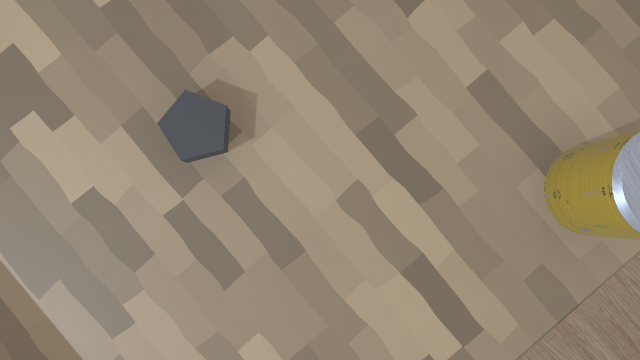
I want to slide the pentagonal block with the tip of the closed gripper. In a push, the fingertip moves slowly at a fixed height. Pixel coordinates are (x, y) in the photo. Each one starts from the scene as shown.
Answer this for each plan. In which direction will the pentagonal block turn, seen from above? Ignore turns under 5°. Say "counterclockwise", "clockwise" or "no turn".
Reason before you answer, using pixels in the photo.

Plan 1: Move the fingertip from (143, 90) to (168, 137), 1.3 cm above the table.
Center of mass: (197, 127)
Looking along the push, its line passes 2.1 cm right of the center of mass.
Pushing on the right turns it counterclockwise.
Answer: counterclockwise

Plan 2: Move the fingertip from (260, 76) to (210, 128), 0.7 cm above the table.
Center of mass: (197, 127)
Looking along the push, its line passes 0.6 cm left of the center of mass.
Pushing on the left turns it clockwise.
Answer: clockwise
